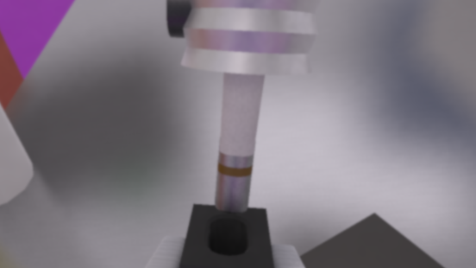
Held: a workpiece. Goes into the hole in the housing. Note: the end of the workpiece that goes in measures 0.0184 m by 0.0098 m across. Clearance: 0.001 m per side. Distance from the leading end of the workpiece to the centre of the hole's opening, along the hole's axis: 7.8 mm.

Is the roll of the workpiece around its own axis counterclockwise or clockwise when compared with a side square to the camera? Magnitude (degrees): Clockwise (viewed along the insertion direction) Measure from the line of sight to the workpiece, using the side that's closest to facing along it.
0°
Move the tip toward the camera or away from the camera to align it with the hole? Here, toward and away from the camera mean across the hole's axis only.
Toward
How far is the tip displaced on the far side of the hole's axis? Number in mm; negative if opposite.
5.7
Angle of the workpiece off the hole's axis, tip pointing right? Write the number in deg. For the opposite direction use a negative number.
-3
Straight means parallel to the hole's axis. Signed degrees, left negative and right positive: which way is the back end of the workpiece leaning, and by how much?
+3°
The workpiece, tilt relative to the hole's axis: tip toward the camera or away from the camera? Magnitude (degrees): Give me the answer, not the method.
Toward, 3°
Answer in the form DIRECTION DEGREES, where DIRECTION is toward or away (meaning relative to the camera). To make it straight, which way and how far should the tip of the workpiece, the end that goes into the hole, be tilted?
away 3
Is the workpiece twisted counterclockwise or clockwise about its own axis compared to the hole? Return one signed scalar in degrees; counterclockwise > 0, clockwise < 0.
-1
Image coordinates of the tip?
[231, 200]
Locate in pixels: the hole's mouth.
[228, 232]
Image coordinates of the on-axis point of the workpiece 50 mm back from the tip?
[248, 26]
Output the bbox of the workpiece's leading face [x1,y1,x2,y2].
[215, 189, 247, 213]
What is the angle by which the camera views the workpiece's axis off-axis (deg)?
65°
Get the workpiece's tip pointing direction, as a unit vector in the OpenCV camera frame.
[-0.05, 0.95, 0.32]
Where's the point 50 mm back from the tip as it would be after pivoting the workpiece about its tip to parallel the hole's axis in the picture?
[239, 26]
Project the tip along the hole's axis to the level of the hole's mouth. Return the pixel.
[230, 222]
